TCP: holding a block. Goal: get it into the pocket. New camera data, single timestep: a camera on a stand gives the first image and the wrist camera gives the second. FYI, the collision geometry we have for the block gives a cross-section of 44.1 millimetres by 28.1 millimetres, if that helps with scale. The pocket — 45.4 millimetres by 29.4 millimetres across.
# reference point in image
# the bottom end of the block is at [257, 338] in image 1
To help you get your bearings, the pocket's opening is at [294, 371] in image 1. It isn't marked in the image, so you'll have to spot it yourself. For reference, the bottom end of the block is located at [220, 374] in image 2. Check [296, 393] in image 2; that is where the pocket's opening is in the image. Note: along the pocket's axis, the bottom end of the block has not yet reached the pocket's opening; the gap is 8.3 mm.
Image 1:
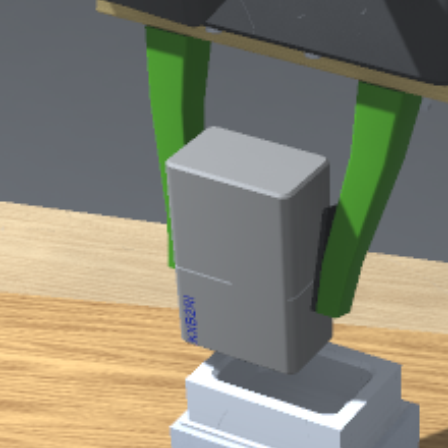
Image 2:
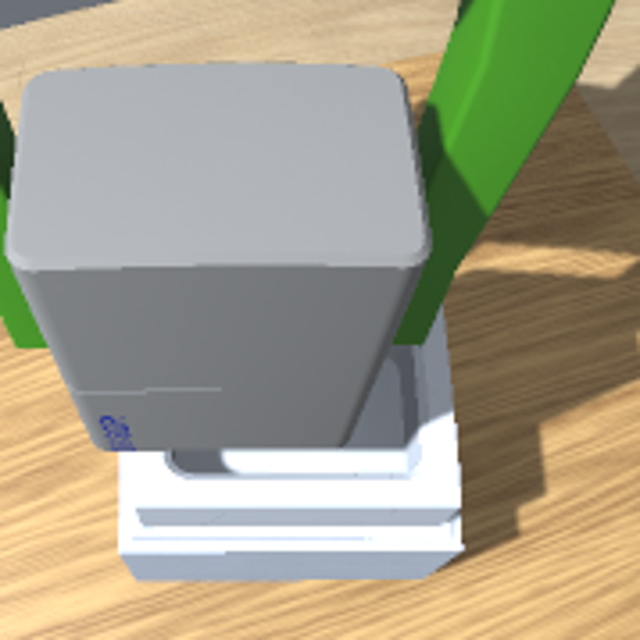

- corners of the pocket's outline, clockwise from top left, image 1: [212, 375], [257, 331], [375, 368], [332, 414]
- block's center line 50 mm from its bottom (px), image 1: [249, 200]
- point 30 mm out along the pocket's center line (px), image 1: [291, 292]
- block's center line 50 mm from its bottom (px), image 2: [217, 217]
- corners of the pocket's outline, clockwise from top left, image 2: [171, 322], [412, 323], [424, 471], [170, 471]
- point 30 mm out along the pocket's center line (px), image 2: [312, 321]
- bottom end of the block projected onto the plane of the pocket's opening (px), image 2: [220, 392]
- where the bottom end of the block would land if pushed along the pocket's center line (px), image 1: [258, 359]
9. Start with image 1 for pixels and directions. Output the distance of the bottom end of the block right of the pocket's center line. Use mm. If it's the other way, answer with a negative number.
-12
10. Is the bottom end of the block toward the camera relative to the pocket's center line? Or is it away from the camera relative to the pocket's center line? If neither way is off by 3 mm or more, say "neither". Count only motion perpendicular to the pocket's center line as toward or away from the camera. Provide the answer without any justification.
away
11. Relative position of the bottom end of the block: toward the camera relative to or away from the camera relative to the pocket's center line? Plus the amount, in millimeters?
away, 8 mm
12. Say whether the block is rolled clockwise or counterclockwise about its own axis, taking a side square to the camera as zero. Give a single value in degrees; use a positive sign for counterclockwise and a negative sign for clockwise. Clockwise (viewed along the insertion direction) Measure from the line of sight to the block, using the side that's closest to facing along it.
-33
